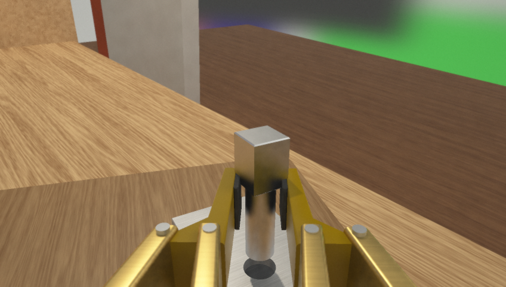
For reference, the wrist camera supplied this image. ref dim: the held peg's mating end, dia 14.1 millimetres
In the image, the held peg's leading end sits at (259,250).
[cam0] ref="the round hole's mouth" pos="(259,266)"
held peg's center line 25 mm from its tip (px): (260,207)
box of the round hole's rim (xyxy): [243, 255, 275, 279]
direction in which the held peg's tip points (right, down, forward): [0.00, 0.92, 0.39]
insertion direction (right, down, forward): [0.00, 0.92, 0.39]
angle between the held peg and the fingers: 88.5 degrees
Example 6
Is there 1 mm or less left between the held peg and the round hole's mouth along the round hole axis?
no
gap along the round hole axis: 11.1 mm
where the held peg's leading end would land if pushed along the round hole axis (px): (259,268)
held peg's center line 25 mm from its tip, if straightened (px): (260,207)
